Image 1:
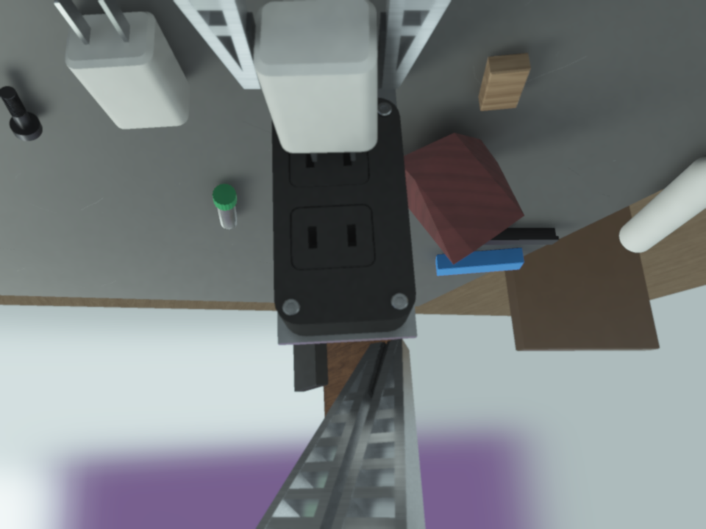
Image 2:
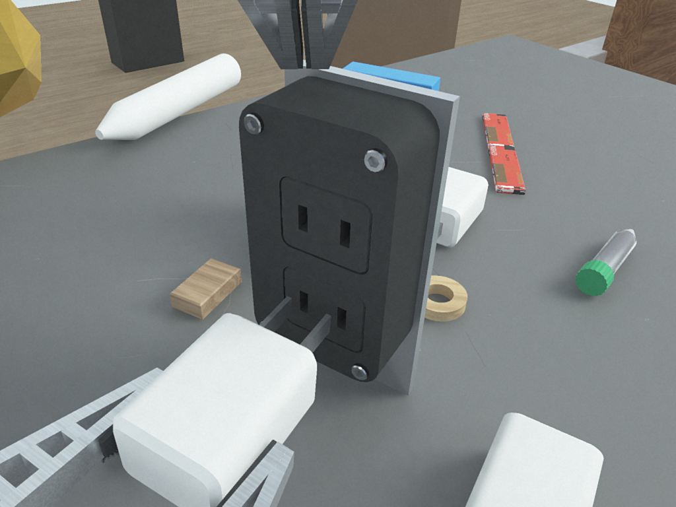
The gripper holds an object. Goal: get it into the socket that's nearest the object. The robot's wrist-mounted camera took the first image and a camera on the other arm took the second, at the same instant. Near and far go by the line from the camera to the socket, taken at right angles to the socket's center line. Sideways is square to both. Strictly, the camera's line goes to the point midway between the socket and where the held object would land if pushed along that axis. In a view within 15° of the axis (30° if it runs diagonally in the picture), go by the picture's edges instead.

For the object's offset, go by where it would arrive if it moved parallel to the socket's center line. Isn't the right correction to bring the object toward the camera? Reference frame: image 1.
No
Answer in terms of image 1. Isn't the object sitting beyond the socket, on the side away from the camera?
No
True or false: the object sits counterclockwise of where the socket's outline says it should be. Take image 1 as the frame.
False.
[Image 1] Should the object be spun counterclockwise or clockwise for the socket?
Counterclockwise
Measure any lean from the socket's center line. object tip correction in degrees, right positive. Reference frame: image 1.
-2
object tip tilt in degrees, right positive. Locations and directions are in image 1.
2
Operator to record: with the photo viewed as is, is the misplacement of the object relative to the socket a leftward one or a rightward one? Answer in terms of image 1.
Rightward
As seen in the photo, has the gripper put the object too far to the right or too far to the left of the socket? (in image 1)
It has put it too far to the right.
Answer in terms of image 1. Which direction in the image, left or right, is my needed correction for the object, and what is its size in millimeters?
Left, 2 mm
